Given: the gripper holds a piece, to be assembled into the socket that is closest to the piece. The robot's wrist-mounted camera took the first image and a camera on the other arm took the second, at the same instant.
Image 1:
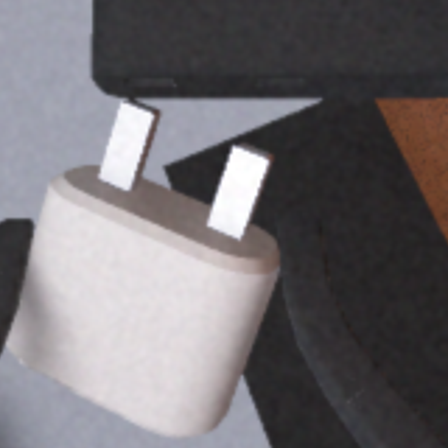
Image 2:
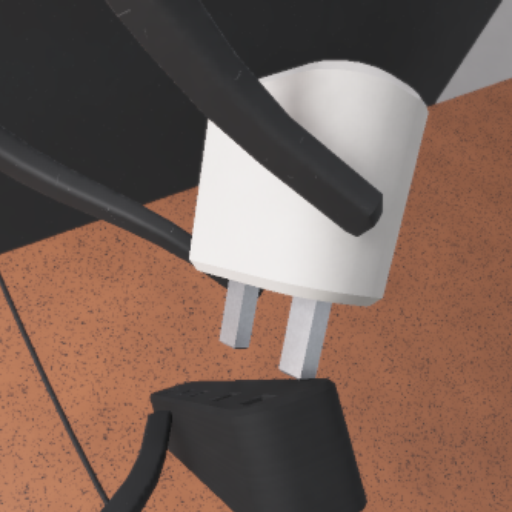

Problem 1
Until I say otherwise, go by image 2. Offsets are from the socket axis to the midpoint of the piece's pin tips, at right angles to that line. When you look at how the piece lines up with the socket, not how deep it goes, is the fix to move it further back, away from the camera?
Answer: Yes
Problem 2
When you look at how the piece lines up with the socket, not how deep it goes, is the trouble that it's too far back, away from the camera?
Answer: No
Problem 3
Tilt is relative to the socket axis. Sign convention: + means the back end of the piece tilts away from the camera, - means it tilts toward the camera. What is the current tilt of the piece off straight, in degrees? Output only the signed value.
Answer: -12
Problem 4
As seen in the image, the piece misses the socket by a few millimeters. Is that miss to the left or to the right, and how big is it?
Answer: To the right, 7.1 mm
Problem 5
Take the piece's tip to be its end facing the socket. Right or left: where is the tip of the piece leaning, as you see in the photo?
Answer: left
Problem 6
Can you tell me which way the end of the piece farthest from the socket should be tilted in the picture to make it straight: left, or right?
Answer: Left
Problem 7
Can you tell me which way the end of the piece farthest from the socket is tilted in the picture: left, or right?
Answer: Right
